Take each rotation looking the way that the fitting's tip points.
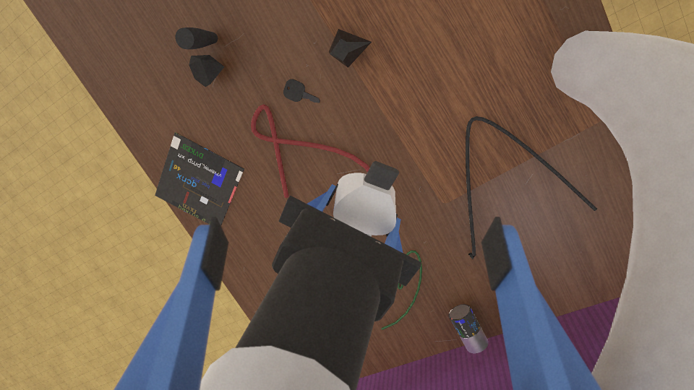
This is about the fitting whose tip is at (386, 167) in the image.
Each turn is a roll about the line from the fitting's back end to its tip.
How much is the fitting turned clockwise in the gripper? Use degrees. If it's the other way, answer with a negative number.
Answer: 12.2
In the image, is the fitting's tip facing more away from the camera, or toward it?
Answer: toward
